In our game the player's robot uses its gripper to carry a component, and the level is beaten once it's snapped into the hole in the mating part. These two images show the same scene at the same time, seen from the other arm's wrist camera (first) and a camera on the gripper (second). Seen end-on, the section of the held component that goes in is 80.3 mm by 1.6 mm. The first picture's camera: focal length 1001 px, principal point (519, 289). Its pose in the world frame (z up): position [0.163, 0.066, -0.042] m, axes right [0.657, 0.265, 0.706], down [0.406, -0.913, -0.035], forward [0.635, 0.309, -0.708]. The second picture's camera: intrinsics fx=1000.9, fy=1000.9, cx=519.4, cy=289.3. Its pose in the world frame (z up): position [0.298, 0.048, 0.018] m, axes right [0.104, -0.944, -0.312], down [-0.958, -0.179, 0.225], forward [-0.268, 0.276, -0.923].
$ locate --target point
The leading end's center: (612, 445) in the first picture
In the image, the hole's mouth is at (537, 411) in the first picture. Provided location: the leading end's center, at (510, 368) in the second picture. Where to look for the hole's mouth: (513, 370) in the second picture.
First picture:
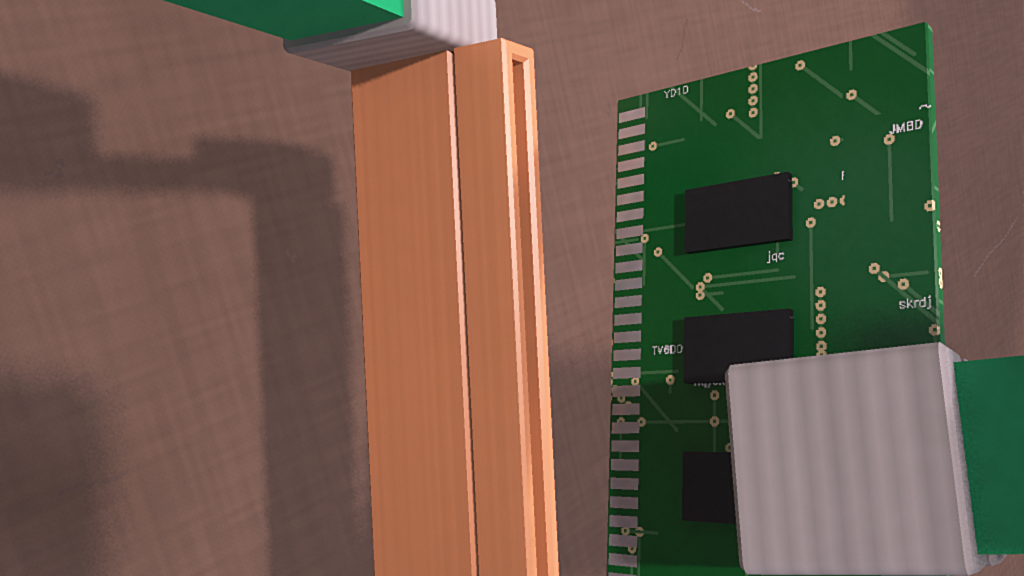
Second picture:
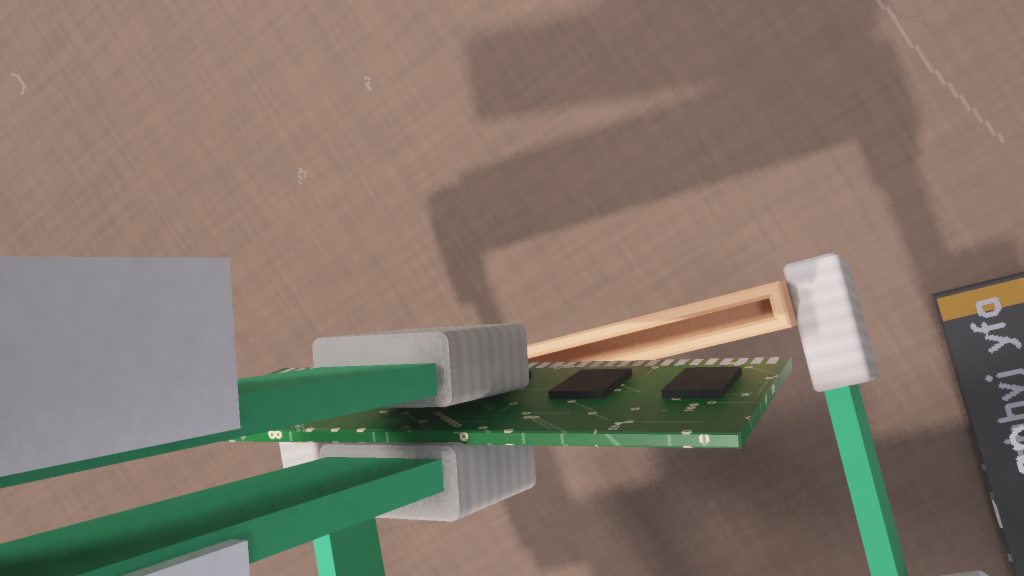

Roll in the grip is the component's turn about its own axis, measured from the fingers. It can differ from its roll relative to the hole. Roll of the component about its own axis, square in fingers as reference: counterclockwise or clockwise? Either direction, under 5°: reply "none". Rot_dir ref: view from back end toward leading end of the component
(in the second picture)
none
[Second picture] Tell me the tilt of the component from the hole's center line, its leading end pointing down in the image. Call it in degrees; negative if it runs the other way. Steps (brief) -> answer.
Leading end at (510, 368)
30 mm back along its center line: (410, 423)
If it were straight, that would be at (412, 390)
The difference has a component of 32.2 px down in the image
At about 8.47 px/mm, that's 32.2 / 8.47 = 3.8 mm
Its back end leans asin(3.8 / 30) = 7° that way, so its leading end points up in the image
Answer: -7
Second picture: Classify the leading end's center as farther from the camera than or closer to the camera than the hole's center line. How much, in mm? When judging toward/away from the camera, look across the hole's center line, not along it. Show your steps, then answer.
The second picture: leading end at (510, 368), hole at (513, 370)
The first picture: leading end at (612, 445), hole at (537, 411)
Let g be the gap along the axis, d the offset away from the second picture's camera, and s the offset downward in the second picture
s ≈ -0.5 mm
In the second picture it looks 0.3 mm out along the axis: 0.39 g + 0.92 d = 0.3
In the first picture it looks 8.4 mm out along the axis: 0.85 g - 0.06 d - 0.52 s = 8.4
Solving: g = 9.3 mm, d = -3.6 mm
Answer: Closer, 3.6 mm
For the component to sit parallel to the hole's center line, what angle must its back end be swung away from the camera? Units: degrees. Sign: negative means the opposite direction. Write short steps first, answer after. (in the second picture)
Leading end at (510, 368)
30 mm back along its center line: (410, 423)
If it were straight, that would be at (412, 390)
The difference has a component of 10.4 px farther from the camera
At about 7.42 px/mm, that's 10.4 / 7.42 = 1.4 mm
Its back end leans asin(1.4 / 30) = 3° that way, so its leading end points closer to the camera
Answer: -3
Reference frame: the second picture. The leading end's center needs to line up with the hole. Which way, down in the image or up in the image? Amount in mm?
Down, 0.5 mm
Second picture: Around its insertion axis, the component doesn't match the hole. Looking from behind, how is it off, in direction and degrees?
Clockwise by 12°
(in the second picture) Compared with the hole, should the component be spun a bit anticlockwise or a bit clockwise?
anticlockwise
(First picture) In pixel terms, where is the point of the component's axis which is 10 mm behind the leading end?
(691, 446)
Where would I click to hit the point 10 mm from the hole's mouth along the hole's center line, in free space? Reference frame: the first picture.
(615, 413)
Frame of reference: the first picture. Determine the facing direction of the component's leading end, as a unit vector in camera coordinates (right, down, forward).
[-0.77, 0.09, 0.64]
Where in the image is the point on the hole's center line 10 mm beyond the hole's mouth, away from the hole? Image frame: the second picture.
(487, 377)
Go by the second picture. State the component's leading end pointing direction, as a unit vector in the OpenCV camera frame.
[0.39, -0.15, 0.91]
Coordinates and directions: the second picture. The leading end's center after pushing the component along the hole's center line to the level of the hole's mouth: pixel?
(533, 362)
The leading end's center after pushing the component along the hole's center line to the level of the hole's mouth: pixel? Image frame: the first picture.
(541, 442)
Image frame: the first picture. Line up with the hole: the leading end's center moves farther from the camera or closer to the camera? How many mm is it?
Closer, 1.0 mm
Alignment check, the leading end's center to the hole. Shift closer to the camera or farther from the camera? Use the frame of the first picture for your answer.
Closer
